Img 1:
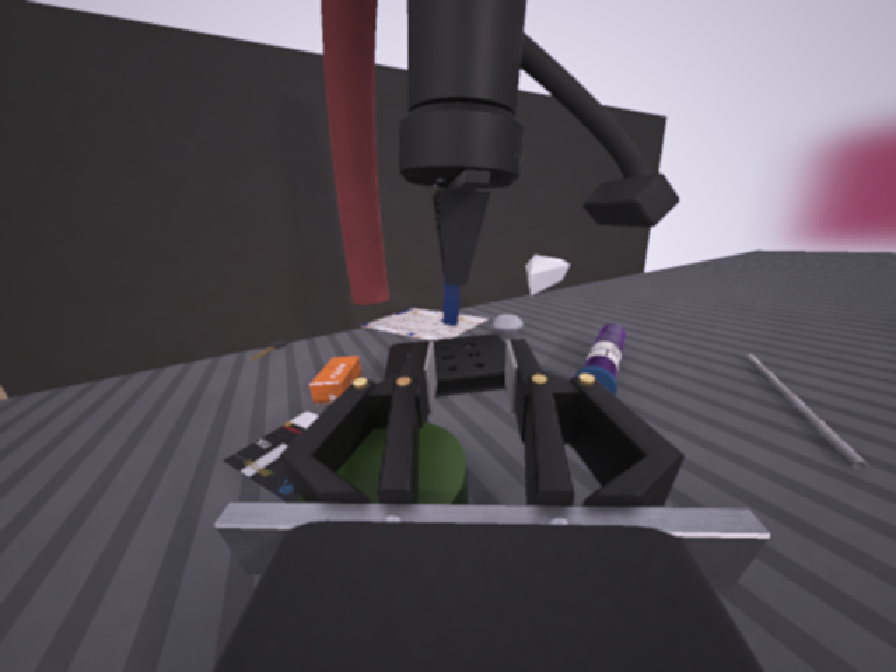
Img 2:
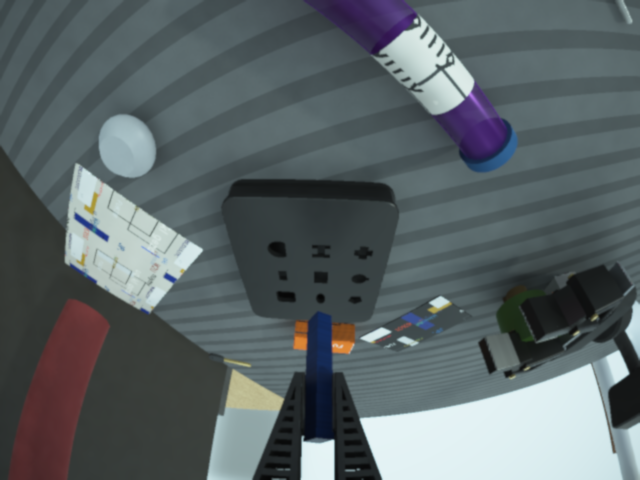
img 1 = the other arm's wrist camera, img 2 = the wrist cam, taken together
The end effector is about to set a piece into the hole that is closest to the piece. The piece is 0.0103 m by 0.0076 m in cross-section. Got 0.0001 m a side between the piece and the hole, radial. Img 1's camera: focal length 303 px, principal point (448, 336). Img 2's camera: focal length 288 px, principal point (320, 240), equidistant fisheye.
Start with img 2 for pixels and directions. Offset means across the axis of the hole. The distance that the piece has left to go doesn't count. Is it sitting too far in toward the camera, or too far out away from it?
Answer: Too far in toward the camera
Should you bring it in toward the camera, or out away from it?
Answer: Out away from it
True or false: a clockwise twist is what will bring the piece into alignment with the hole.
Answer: False
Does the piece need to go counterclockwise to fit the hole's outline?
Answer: Yes
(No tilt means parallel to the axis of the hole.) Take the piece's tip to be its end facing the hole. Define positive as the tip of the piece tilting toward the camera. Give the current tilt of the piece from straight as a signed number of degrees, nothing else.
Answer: -5
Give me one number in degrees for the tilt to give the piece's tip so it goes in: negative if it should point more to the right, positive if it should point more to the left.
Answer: -2°
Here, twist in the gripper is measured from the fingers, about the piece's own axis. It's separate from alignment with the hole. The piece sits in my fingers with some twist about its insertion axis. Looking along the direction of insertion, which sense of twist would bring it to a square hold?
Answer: Counterclockwise
